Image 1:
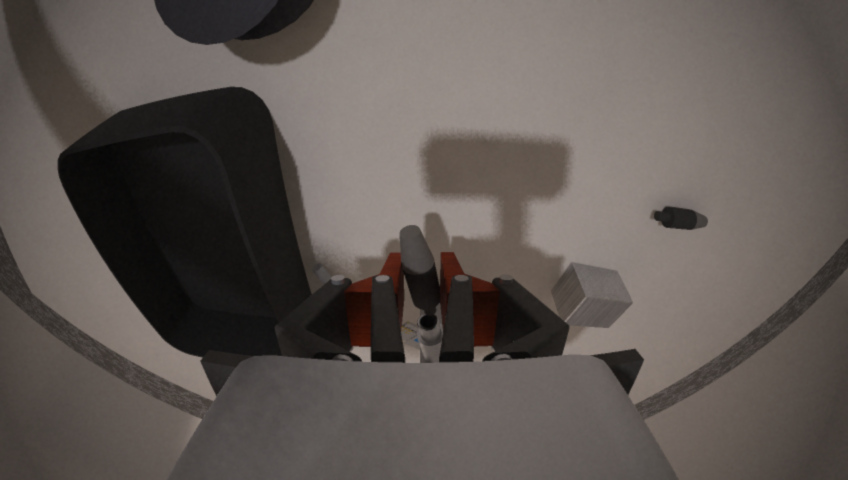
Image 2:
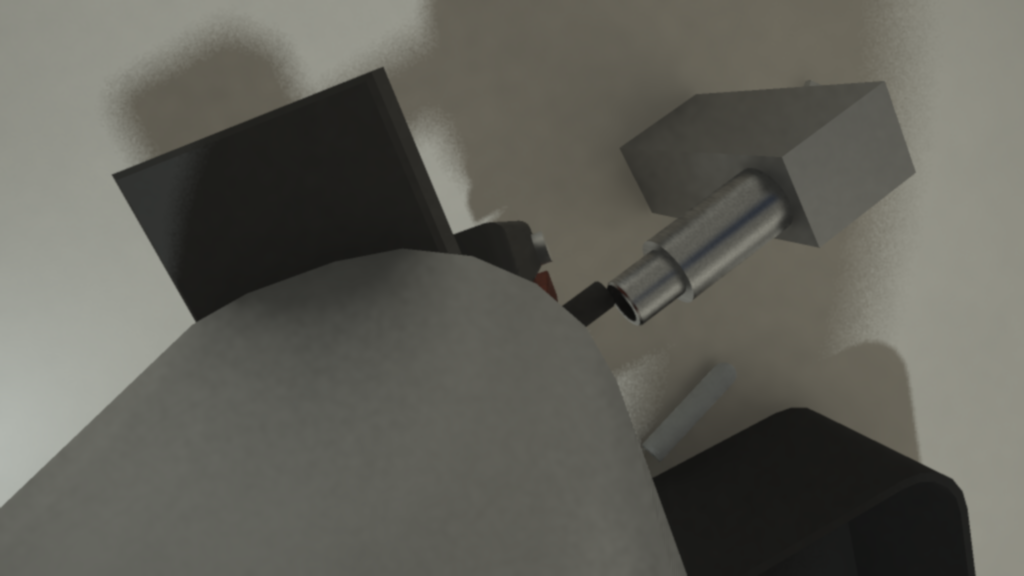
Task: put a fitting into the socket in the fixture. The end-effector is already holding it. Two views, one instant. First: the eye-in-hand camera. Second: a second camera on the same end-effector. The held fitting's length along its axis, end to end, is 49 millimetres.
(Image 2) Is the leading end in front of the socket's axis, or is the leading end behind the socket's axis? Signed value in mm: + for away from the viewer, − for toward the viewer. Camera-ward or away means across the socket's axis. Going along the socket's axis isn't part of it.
4.3
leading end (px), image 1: [430, 310]
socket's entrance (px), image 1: [427, 321]
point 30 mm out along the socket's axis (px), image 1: [415, 278]
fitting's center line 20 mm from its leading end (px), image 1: [423, 283]
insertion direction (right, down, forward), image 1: [0.17, 0.73, 0.66]
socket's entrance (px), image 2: [623, 305]
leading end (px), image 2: [605, 293]
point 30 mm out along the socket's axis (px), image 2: [494, 402]
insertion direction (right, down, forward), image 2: [0.80, -0.58, 0.17]
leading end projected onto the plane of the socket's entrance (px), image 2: [605, 292]
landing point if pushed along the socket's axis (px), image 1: [430, 311]
